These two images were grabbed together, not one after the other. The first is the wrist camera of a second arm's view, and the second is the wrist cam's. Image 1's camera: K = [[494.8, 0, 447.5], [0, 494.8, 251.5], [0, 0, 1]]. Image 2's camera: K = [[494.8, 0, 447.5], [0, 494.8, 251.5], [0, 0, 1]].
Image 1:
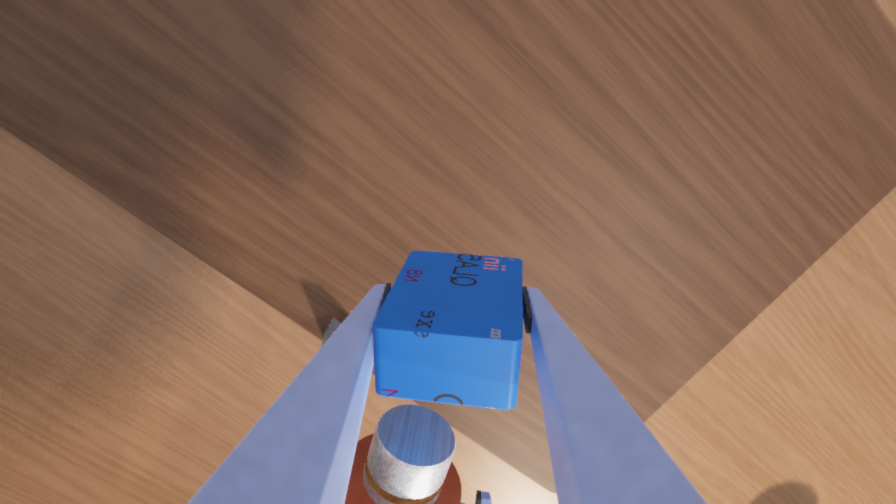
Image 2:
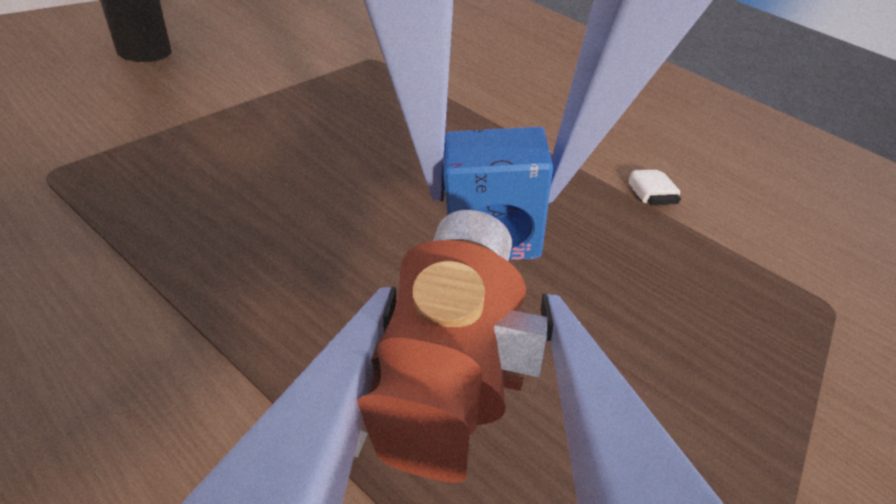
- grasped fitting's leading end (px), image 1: (417, 433)
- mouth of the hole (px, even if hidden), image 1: (457, 341)
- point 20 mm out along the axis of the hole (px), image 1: (456, 390)
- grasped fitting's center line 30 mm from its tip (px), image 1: (395, 497)
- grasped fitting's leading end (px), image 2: (474, 235)
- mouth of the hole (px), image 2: (497, 230)
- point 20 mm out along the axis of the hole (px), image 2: (501, 269)
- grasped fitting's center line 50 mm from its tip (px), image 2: (439, 364)
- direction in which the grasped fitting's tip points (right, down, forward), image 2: [0.24, -0.76, 0.61]
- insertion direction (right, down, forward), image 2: [-0.01, -0.77, 0.64]
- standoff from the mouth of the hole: 21 mm
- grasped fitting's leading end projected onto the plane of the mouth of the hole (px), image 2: (472, 193)
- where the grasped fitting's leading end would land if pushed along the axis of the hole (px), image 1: (417, 377)
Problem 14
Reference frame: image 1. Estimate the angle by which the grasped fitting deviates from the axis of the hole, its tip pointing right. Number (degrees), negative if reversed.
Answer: 14
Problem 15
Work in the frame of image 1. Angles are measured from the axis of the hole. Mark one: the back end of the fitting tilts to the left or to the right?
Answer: left
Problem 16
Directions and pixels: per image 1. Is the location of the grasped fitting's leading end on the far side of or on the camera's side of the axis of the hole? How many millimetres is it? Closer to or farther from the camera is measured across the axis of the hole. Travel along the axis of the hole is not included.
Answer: camera's side, 20 mm
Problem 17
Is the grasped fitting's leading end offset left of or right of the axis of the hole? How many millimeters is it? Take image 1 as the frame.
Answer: left, 13 mm
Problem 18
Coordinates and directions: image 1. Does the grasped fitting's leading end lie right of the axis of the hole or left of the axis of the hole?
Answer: left
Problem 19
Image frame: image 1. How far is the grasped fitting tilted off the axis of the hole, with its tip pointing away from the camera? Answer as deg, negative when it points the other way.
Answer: -2
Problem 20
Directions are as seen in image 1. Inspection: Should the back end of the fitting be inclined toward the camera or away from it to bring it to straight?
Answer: The back end should be inclined 2° toward the camera.
